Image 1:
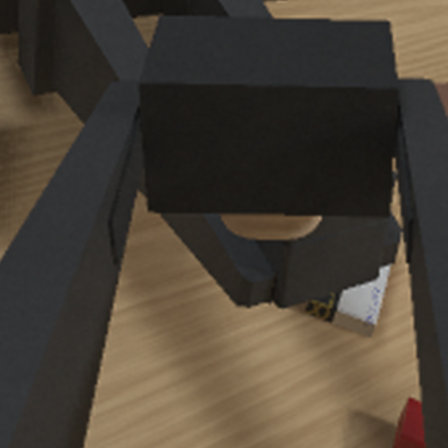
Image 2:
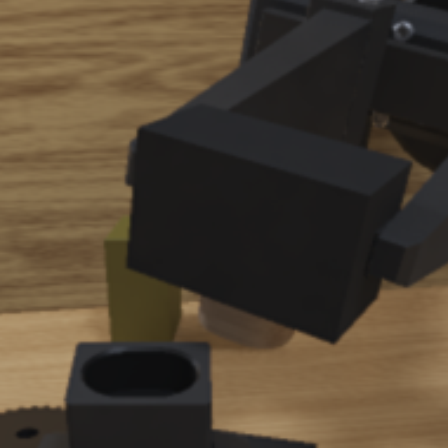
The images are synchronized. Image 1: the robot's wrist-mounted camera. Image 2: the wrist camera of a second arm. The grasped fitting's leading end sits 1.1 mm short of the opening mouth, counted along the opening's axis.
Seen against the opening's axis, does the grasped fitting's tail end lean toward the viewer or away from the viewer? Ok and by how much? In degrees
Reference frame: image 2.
0.9° away
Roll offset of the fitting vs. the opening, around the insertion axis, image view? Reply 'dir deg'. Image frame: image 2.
cw 29.7
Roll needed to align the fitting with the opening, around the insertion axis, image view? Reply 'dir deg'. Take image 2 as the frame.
ccw 29.7
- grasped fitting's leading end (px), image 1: [271, 214]
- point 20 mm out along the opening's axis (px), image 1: [336, 64]
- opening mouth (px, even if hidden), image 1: [323, 161]
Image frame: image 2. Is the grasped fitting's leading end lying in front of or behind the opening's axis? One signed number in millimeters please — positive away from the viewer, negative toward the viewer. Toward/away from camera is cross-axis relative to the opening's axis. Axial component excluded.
11.9
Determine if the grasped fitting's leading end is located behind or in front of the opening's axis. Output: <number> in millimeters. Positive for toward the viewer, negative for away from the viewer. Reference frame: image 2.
-11.9
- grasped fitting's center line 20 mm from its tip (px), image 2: [264, 215]
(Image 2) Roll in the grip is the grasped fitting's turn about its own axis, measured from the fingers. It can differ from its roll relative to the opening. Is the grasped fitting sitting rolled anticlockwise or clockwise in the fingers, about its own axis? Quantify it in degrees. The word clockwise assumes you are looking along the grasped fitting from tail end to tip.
0.0°
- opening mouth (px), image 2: [140, 371]
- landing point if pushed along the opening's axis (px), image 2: [244, 332]
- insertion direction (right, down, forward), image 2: [0.00, 0.85, 0.53]
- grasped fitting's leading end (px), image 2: [245, 326]
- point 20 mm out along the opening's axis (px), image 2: [136, 255]
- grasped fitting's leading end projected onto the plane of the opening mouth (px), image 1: [270, 220]
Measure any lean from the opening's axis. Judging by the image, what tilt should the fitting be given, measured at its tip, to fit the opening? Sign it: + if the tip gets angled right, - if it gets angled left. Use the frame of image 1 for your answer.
-5.1°
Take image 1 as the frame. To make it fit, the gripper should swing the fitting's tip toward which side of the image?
Left
